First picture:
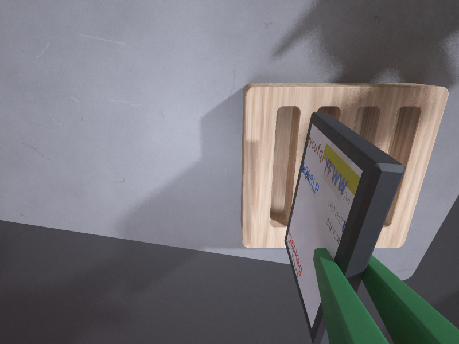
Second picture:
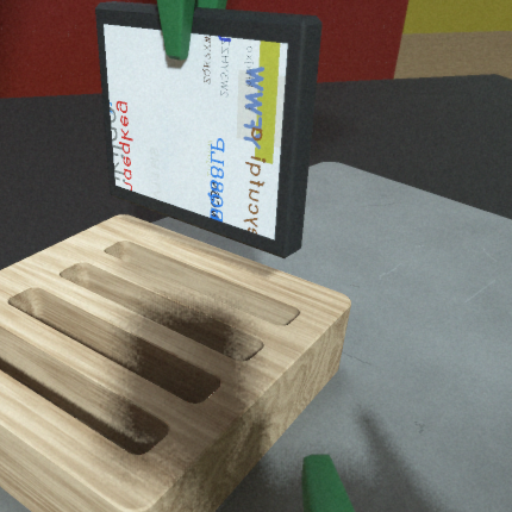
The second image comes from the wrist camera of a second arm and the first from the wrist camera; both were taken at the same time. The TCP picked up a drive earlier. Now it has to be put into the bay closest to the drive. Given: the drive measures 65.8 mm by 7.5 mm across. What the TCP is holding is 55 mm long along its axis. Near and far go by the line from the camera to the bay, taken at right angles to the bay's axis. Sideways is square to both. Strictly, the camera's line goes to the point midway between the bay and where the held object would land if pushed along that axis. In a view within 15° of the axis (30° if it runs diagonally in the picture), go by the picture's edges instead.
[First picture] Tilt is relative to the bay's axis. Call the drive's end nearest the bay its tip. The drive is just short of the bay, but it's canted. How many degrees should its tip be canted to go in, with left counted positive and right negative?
+2°
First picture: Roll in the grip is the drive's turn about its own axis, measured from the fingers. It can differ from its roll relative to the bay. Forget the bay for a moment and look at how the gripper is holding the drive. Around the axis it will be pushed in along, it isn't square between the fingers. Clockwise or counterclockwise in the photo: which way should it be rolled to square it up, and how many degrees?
counterclockwise, 5 degrees
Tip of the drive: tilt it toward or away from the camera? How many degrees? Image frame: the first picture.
Away, 2°
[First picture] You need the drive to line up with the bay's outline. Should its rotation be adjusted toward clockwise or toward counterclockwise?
It should be adjusted toward counterclockwise.
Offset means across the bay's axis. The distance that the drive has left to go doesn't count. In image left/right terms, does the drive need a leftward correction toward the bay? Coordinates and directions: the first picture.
Yes
